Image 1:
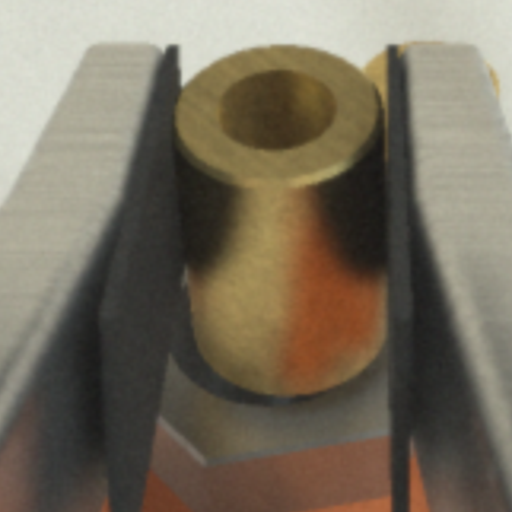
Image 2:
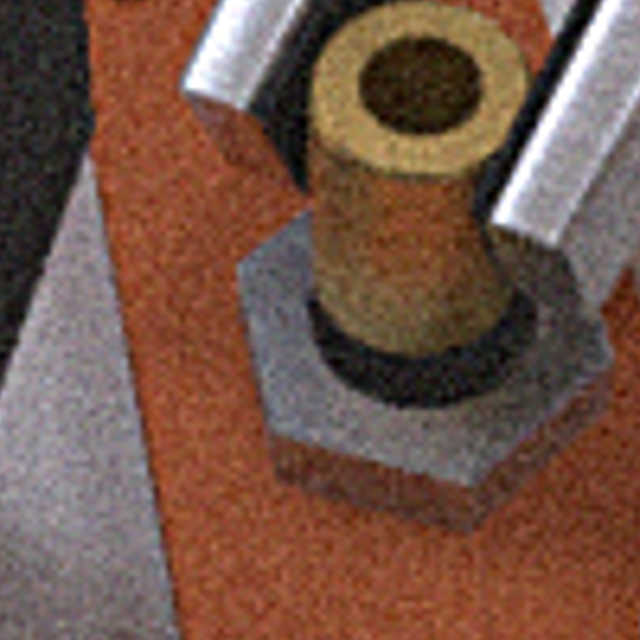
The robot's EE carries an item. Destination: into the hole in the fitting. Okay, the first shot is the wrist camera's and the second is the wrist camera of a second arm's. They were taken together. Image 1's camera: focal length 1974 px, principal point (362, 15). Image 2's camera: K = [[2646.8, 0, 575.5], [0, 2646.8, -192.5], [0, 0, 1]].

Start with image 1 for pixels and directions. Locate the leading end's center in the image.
(291, 319)

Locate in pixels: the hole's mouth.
(272, 323)

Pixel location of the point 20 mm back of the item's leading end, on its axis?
(278, 138)

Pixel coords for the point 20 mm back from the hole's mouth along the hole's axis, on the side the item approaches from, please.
(261, 144)

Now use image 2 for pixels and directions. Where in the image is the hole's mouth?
(423, 308)

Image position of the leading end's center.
(415, 263)

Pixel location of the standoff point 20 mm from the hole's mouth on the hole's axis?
(424, 159)

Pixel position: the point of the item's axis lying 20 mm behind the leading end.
(420, 109)

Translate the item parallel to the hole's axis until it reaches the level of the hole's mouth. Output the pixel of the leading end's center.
(415, 281)

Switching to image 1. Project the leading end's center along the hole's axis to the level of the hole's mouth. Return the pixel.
(292, 340)

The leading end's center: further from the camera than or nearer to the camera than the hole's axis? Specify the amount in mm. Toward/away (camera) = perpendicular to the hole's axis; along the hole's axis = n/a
nearer, 2.0 mm

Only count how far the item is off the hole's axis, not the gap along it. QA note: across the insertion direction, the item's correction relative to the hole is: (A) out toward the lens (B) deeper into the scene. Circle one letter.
B

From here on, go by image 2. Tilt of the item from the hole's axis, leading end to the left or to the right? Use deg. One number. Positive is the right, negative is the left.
-1
